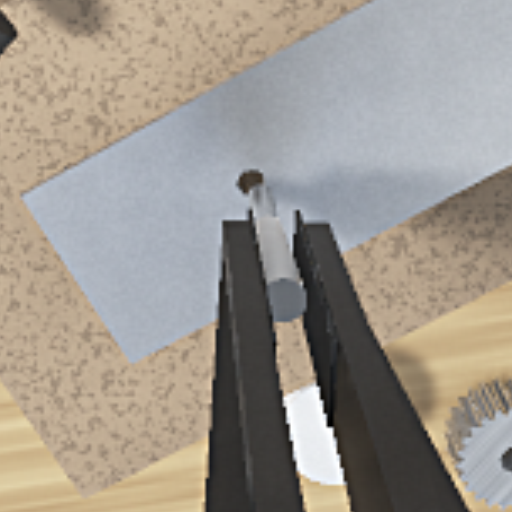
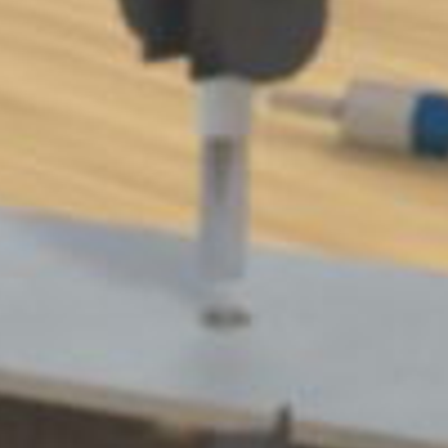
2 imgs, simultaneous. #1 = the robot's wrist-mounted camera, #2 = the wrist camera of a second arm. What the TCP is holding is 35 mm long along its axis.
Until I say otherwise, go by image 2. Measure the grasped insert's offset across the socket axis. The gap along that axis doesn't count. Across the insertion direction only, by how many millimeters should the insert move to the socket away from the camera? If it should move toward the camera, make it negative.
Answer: -1.4 mm
